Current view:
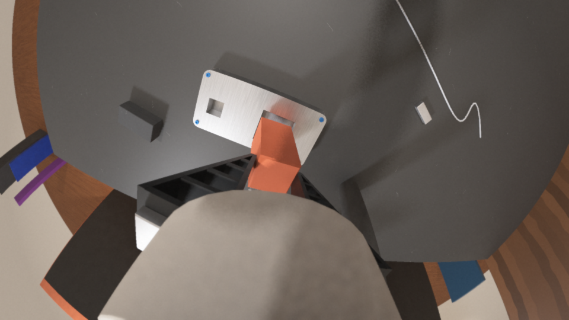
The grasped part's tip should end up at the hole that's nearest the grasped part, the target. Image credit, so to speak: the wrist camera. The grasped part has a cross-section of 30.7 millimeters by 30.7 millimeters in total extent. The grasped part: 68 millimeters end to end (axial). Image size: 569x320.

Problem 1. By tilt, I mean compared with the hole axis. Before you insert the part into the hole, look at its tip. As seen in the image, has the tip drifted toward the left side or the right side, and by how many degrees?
The left side, 10 degrees
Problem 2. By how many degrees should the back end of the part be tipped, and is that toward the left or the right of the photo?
10°, toward the left.
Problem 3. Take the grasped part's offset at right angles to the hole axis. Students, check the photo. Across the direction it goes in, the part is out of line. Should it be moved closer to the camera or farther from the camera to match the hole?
Closer
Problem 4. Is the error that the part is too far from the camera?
Yes
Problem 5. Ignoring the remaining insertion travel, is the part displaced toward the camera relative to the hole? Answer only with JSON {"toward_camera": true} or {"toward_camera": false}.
{"toward_camera": false}
